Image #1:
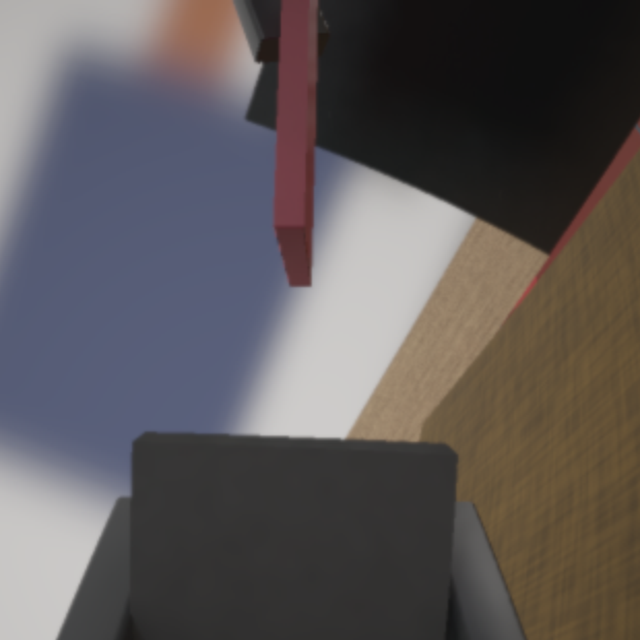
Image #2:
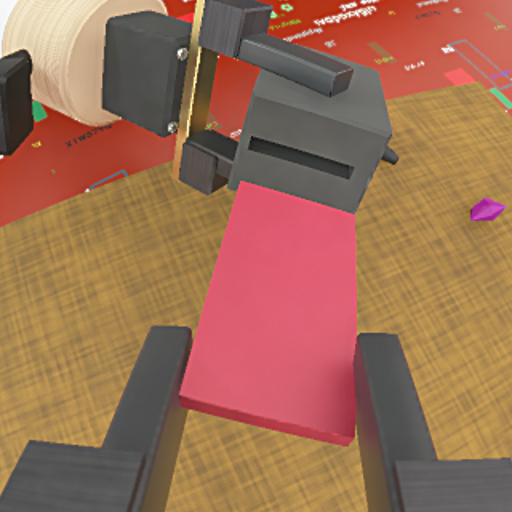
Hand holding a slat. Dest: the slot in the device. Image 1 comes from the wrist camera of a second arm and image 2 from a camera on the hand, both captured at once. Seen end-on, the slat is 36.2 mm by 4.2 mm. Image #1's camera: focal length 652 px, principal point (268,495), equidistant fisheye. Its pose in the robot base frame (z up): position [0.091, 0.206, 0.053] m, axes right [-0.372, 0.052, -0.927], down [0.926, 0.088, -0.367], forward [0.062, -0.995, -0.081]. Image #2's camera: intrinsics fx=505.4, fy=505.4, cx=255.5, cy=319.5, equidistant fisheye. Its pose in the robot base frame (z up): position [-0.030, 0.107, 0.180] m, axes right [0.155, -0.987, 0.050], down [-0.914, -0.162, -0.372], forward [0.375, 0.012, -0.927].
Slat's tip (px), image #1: (295,262)
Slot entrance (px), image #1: (291,437)
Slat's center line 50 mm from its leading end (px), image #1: (302,15)
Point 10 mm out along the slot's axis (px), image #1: (293,374)
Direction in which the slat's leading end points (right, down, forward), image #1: [-0.04, 1.00, 0.09]
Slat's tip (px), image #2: (296,202)
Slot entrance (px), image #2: (301,157)
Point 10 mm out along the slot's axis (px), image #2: (299,172)
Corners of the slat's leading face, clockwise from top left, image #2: (240,180), (355,214), (350,224), (237,191)
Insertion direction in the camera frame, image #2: [0.13, -0.73, 0.67]
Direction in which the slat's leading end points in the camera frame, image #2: [0.13, -0.73, 0.67]
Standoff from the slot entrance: 28.6 mm
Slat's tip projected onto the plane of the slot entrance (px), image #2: (302,157)
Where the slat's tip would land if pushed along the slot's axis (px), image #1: (289,436)
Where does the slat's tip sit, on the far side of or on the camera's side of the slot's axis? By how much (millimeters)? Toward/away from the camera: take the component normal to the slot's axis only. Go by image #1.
Far side, 0.1 mm
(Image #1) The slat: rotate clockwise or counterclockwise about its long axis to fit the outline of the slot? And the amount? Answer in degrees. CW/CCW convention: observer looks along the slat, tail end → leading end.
0 degrees
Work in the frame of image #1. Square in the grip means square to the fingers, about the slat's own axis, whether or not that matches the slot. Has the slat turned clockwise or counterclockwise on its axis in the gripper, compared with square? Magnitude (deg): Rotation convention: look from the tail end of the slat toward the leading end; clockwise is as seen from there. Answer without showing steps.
Clockwise, 14 degrees
